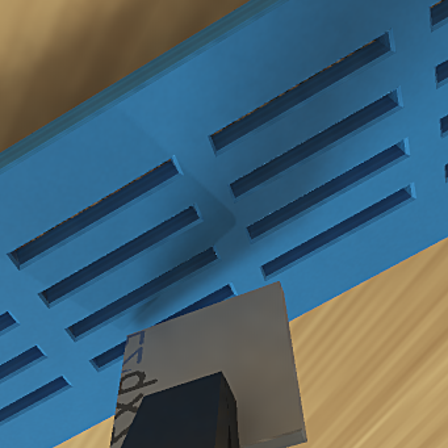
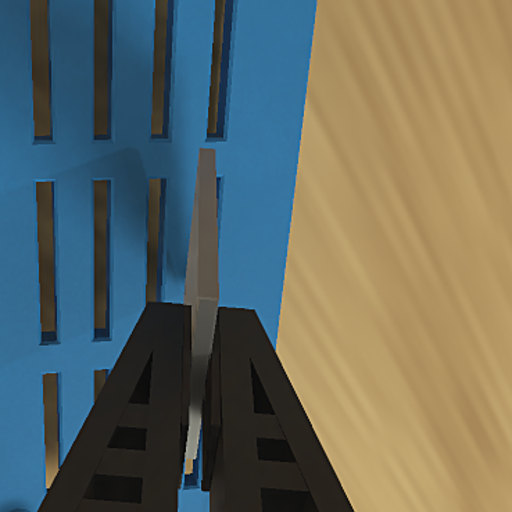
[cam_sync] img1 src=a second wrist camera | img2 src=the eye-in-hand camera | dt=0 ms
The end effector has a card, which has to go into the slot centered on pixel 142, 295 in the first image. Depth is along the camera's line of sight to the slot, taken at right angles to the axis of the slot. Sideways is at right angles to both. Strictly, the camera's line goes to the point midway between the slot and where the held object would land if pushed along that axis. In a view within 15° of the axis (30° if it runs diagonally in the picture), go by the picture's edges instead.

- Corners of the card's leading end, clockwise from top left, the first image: [127, 334], [279, 279], [283, 292], [133, 345]
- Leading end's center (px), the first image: [203, 313]
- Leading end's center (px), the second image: [198, 227]
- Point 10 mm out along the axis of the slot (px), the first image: [162, 338]
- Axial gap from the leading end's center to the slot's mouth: 5 mm
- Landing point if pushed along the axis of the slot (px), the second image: [189, 217]
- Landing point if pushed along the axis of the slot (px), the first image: [193, 295]
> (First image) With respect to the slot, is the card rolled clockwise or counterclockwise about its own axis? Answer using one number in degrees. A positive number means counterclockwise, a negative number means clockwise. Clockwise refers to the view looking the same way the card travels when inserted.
0
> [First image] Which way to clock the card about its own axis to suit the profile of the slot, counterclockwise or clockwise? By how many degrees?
0°
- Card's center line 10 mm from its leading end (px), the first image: [202, 353]
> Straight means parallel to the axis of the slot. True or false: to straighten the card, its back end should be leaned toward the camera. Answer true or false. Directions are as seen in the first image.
false
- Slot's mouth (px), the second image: [155, 261]
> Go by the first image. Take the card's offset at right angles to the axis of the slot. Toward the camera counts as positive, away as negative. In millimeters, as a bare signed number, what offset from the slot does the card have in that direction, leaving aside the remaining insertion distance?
-5
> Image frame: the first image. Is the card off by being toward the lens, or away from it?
Away from the lens, 5 mm.
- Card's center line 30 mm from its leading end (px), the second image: [196, 374]
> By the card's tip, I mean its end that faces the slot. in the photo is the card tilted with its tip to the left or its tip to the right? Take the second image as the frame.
right
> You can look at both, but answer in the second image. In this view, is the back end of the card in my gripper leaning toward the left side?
Yes
